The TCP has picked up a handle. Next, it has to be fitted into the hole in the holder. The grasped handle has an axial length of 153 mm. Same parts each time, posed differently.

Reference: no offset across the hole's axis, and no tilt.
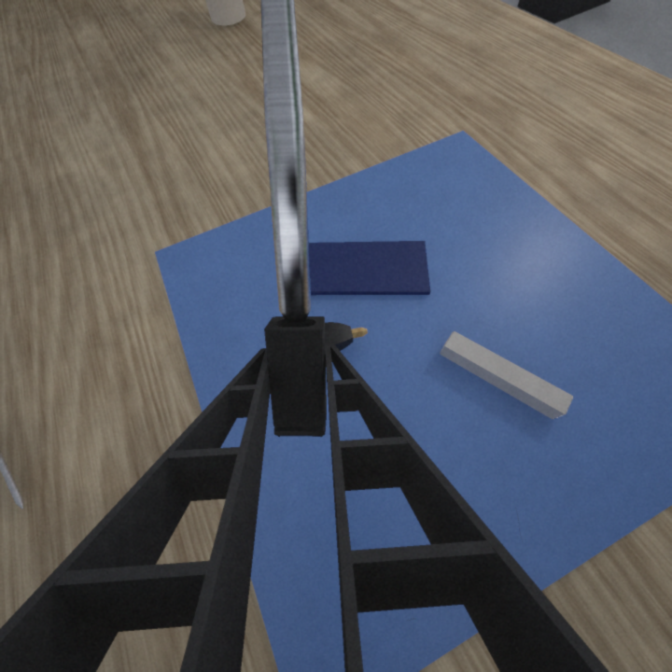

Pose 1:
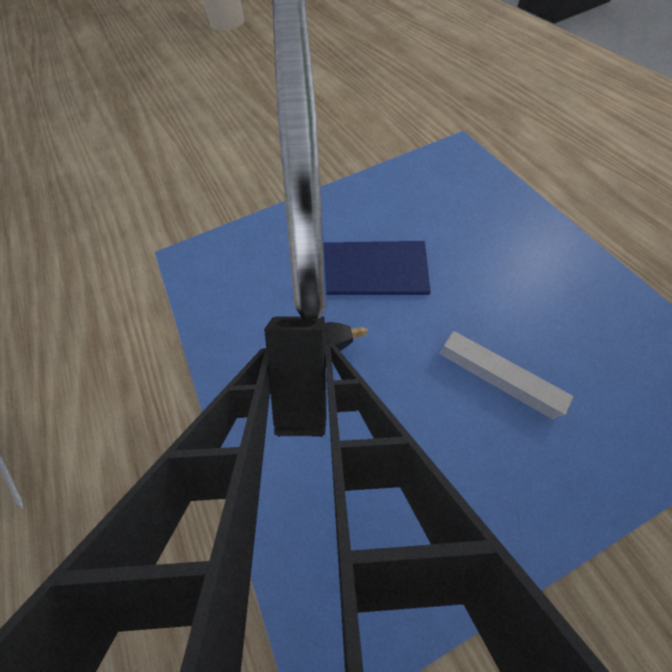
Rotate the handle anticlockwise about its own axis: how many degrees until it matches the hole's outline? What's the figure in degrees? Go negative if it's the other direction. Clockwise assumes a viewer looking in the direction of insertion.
-2
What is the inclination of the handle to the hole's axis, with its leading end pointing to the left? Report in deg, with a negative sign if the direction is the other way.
-2
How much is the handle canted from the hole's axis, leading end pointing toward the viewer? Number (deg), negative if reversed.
1
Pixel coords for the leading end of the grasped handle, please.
(311, 317)
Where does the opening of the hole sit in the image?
(295, 322)

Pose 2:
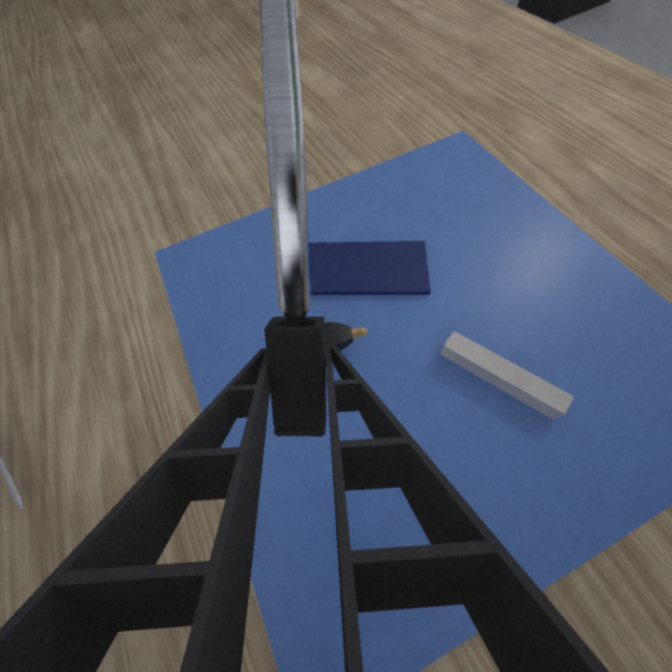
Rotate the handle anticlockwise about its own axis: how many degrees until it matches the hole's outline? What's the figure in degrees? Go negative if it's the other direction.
0
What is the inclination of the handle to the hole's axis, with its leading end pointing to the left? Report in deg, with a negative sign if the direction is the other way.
0
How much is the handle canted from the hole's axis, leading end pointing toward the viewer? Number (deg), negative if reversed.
0
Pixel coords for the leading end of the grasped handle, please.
(295, 317)
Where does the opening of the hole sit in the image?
(295, 322)

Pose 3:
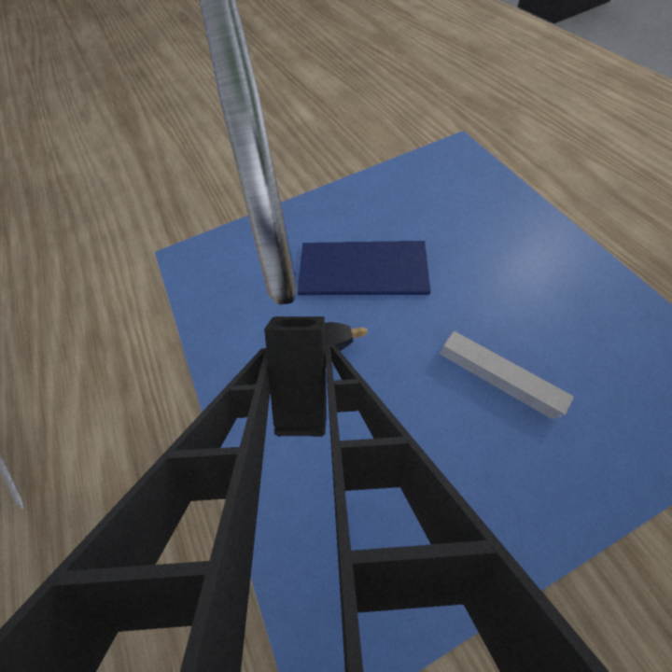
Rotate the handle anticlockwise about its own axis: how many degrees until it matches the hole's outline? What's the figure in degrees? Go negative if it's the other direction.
10
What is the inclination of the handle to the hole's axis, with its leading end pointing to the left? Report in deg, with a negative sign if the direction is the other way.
-8
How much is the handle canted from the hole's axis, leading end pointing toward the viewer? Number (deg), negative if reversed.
-5
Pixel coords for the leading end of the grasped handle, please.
(285, 302)
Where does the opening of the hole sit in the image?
(295, 322)

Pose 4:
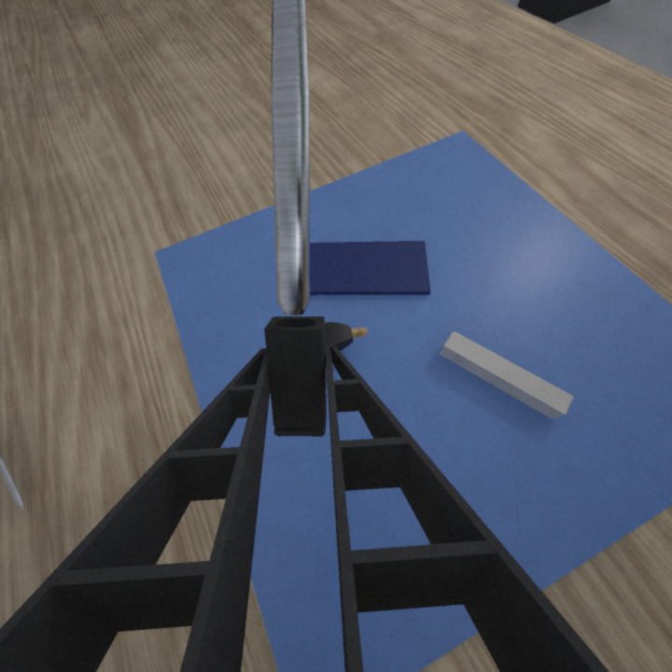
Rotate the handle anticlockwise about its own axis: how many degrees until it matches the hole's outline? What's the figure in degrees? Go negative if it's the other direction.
15
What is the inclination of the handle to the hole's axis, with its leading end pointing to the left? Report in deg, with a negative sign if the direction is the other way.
2
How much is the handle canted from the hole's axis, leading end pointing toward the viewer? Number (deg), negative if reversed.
3
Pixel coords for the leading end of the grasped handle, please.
(293, 313)
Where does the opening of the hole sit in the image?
(295, 322)

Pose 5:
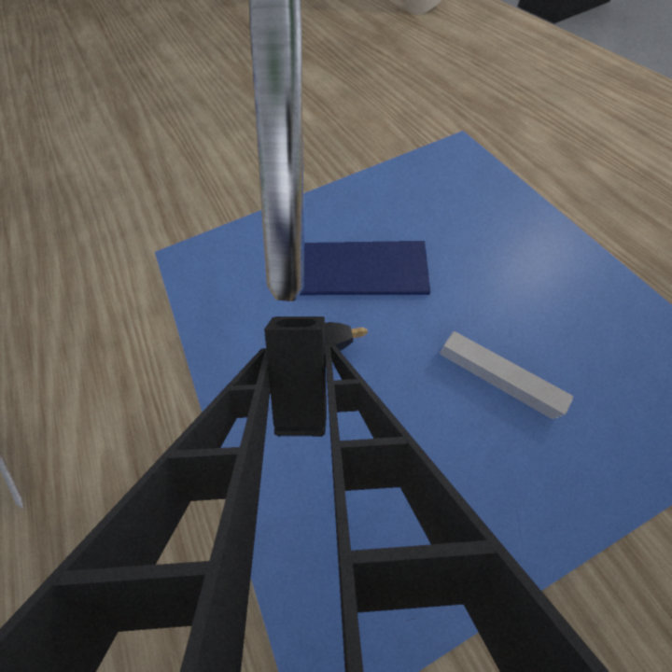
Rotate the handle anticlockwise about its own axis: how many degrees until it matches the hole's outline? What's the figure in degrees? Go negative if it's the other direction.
9
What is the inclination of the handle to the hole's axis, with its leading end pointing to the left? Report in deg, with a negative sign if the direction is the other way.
2
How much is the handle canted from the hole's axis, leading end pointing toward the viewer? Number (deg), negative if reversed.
-7
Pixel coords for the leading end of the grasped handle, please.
(285, 298)
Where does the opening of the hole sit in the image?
(295, 322)

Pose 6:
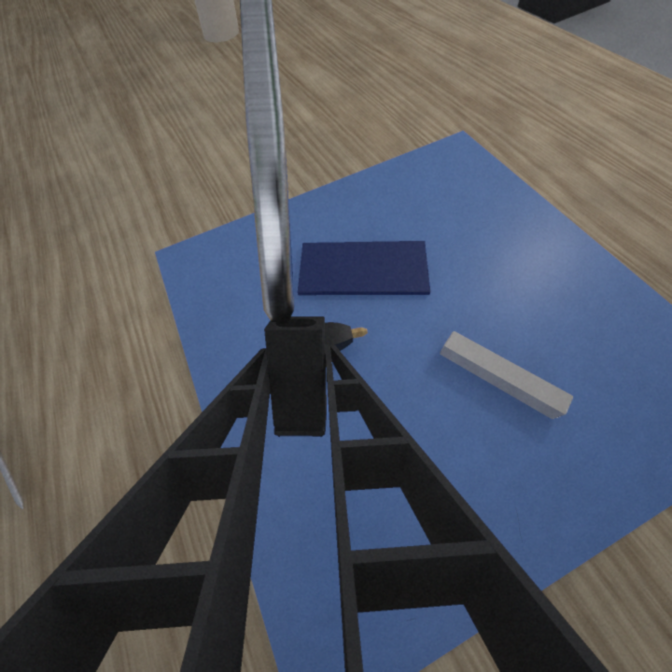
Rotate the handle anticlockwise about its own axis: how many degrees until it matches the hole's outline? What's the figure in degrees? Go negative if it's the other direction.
0
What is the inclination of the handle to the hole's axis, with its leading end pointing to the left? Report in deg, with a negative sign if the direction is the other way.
0
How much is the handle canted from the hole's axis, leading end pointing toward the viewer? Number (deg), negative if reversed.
0
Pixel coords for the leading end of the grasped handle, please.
(280, 320)
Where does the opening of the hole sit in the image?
(295, 322)
